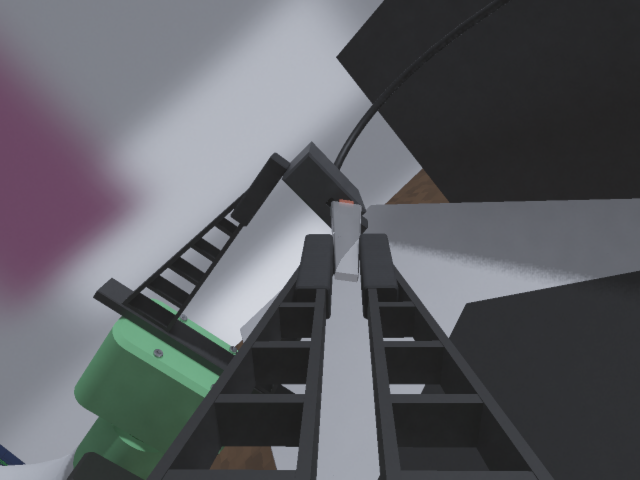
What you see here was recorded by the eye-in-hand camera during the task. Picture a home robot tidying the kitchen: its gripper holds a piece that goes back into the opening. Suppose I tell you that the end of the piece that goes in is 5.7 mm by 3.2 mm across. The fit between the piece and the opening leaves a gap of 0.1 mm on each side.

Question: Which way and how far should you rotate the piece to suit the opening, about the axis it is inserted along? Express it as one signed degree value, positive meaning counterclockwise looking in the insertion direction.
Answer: -38°
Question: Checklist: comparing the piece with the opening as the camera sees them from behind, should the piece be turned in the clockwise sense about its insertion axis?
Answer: Yes
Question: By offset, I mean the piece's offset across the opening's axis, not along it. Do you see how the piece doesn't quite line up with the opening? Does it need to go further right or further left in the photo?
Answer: It needs to go further left.
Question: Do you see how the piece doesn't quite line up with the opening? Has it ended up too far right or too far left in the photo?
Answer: It's ended up too far right.
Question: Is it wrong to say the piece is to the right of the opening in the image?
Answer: No
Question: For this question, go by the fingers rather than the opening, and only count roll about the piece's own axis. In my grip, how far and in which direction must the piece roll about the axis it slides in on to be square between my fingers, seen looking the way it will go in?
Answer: 9° counterclockwise
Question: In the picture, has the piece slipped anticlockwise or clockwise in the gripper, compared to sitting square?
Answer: clockwise
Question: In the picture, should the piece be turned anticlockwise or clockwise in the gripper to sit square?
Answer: anticlockwise
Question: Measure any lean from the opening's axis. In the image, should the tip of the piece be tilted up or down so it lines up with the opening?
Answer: down
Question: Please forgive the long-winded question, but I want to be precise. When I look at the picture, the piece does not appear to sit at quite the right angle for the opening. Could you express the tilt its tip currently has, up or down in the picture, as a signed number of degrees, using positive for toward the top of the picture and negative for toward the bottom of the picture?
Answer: +7°
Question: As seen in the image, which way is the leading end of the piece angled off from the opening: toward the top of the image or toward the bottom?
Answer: top
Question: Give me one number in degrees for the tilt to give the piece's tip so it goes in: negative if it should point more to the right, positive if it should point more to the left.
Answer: +2°
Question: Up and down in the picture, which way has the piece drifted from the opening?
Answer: Up
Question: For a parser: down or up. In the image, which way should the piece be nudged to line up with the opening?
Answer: down
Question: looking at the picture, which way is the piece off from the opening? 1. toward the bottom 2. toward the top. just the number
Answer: 2
